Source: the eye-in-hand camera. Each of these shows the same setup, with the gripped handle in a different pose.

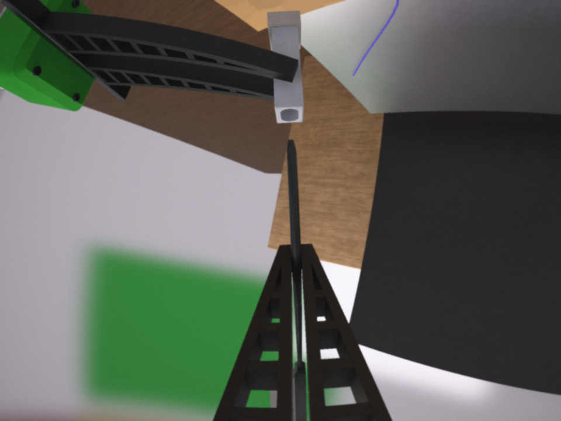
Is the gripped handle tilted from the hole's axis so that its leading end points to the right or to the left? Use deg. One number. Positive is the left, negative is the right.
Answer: 0
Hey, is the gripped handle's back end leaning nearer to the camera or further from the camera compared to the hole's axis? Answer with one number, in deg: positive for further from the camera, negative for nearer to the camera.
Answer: 0
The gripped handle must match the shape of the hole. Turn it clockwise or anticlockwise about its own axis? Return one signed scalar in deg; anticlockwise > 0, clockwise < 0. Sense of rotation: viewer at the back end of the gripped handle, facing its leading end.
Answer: 0
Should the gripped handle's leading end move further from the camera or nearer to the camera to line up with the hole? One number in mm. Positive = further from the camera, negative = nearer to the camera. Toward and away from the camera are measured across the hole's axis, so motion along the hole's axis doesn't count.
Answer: 0.0
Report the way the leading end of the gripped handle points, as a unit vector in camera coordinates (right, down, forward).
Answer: [-0.04, -1.00, 0.09]

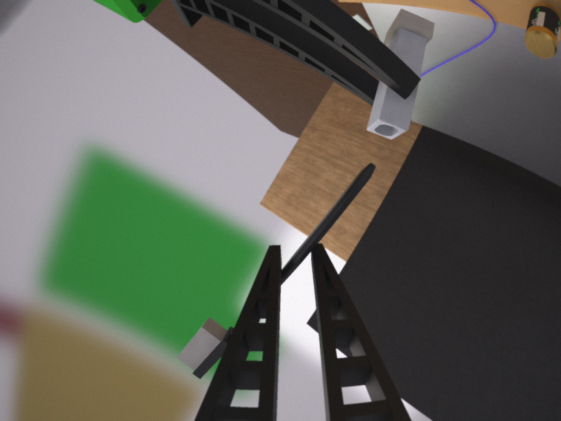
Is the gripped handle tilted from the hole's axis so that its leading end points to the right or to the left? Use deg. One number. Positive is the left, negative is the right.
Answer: -21
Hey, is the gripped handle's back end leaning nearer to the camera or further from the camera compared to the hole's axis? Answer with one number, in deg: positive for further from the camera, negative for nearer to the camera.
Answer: 2
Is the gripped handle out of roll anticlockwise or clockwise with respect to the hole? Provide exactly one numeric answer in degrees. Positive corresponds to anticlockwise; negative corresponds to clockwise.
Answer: 3
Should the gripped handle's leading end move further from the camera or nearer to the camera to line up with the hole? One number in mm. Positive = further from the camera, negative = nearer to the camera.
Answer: -3.1
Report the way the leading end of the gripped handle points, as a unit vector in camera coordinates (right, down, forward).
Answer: [0.61, -0.78, -0.16]
